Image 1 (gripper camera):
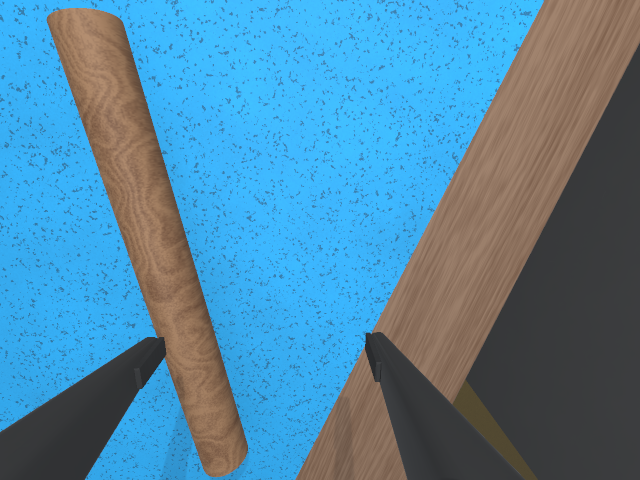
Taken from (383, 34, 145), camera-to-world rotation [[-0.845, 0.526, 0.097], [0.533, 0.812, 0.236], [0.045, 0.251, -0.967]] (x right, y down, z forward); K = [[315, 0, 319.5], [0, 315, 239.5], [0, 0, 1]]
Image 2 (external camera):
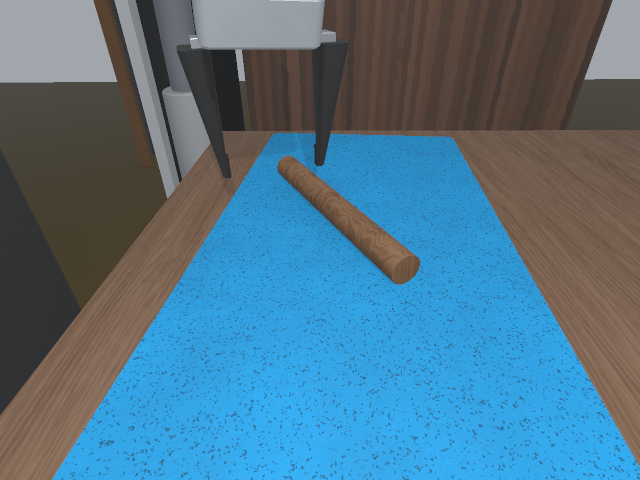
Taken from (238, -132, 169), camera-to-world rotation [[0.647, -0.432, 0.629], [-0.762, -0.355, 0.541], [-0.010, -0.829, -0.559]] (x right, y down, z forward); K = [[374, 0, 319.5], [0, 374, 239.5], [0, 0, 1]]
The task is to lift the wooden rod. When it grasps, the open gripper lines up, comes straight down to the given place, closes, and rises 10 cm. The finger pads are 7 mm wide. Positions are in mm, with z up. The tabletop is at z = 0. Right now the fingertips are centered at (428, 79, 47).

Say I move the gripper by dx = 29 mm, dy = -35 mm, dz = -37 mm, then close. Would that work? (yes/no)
yes

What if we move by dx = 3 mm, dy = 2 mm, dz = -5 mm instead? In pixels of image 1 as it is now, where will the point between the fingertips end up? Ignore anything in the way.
(264, 344)

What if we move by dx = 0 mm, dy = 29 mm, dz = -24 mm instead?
(311, 360)

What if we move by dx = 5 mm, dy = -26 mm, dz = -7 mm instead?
(216, 284)

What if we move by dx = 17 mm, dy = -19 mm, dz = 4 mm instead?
(189, 332)

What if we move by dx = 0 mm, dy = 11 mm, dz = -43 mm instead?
(290, 310)

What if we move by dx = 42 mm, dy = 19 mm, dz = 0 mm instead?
(203, 434)

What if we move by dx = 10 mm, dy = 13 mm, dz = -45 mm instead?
(274, 320)
